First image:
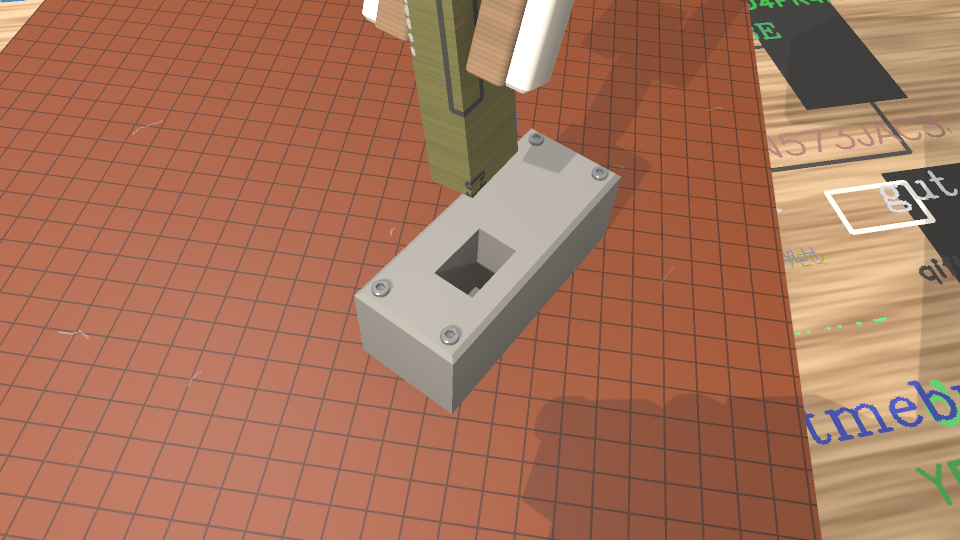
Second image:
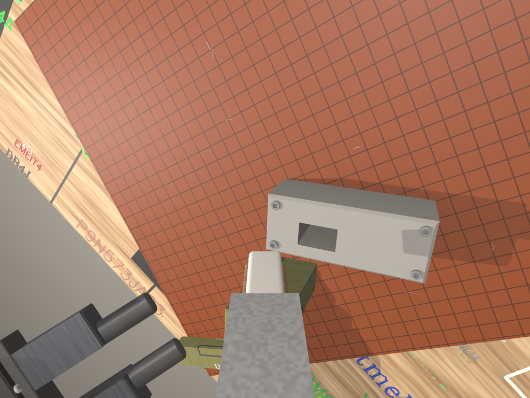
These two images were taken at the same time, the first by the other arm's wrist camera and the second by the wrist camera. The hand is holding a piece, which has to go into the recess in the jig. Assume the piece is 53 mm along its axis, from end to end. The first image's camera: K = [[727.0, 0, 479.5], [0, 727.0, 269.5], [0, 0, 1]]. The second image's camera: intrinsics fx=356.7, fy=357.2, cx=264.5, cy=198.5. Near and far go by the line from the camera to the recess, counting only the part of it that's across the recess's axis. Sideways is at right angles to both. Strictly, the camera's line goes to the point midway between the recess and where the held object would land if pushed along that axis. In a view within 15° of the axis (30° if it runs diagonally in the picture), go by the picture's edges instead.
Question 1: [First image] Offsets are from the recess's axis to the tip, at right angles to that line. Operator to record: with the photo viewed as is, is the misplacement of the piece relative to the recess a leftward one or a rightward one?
Leftward
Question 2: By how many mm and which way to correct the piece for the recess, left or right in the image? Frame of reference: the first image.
1.5 mm right
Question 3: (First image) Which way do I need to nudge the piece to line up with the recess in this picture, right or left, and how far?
Right, 1.5 mm
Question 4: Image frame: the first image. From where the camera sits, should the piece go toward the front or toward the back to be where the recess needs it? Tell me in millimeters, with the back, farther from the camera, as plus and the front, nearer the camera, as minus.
+0.6 mm
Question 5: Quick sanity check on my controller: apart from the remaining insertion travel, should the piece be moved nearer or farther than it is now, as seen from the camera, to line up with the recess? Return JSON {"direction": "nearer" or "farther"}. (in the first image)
{"direction": "farther"}
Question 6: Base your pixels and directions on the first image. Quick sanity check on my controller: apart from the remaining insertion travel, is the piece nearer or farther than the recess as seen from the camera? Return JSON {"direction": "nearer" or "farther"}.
{"direction": "nearer"}
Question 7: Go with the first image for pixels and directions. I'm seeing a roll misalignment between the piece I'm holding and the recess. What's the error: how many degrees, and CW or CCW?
2° CCW
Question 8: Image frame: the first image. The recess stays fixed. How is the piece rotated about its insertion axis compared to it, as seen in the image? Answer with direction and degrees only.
counterclockwise 2 degrees
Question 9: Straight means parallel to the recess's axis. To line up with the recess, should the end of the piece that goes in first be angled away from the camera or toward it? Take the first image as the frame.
away
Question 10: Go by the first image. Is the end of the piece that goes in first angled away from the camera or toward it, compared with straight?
toward
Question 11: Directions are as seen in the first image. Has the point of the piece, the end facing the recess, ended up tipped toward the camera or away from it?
Toward the camera
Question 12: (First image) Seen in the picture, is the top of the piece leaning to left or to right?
left
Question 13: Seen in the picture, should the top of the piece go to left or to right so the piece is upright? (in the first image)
right
